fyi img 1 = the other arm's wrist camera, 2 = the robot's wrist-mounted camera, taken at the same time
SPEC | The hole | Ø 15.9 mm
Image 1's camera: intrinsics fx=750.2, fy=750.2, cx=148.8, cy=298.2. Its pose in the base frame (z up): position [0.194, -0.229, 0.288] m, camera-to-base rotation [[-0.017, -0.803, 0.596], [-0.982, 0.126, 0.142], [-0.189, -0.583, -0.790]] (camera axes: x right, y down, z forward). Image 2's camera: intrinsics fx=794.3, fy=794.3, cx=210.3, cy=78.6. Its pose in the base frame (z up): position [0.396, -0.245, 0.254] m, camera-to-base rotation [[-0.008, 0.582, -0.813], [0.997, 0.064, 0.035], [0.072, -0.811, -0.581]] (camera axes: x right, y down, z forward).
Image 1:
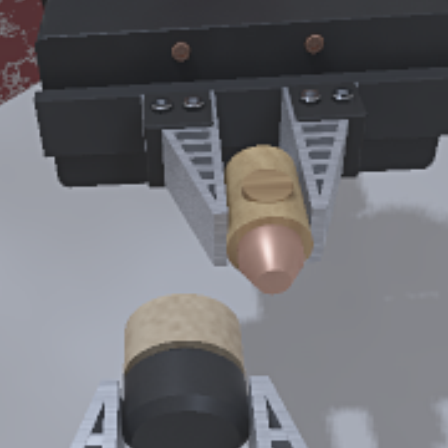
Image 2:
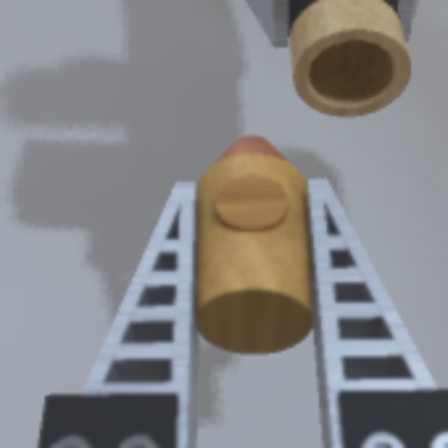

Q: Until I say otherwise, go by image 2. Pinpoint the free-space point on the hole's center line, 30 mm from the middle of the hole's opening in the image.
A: x=373, y=200
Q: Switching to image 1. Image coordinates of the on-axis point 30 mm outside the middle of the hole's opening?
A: x=178, y=227
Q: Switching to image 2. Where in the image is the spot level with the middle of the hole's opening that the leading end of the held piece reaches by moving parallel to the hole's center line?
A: x=249, y=90
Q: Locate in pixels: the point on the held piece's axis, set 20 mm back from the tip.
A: x=252, y=241
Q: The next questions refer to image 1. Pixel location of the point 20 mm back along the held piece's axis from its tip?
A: x=265, y=216
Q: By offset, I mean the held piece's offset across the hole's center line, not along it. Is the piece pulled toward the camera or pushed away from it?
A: pushed
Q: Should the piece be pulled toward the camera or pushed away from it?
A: pulled
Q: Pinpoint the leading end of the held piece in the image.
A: x=274, y=282
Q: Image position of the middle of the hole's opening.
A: x=182, y=332
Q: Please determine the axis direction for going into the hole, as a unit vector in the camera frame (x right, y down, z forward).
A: [0.00, 0.73, -0.68]
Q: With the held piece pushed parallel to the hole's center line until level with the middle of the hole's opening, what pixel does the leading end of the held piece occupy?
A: x=282, y=339
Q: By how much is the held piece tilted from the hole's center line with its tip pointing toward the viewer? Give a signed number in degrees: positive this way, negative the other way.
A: -1
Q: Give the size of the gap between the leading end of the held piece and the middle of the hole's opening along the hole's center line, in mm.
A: 15.3 mm
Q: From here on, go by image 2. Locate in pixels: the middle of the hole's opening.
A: x=351, y=75
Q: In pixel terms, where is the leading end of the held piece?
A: x=251, y=150
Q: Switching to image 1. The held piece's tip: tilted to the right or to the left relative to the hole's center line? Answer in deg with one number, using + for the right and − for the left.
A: -1
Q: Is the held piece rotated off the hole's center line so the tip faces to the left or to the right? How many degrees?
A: Left, 1 degree
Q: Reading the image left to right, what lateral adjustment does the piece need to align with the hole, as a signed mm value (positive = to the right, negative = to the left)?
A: -18.9 mm
